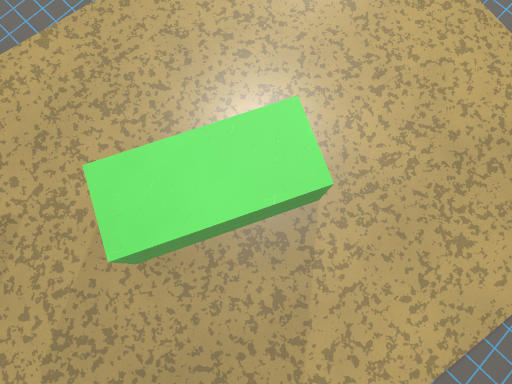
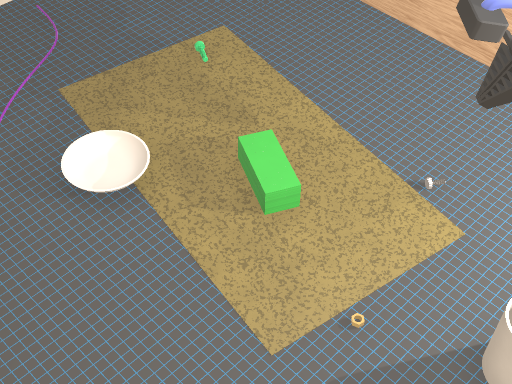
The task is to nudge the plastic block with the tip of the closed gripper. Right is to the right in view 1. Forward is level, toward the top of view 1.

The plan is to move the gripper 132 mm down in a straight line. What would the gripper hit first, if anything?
The table
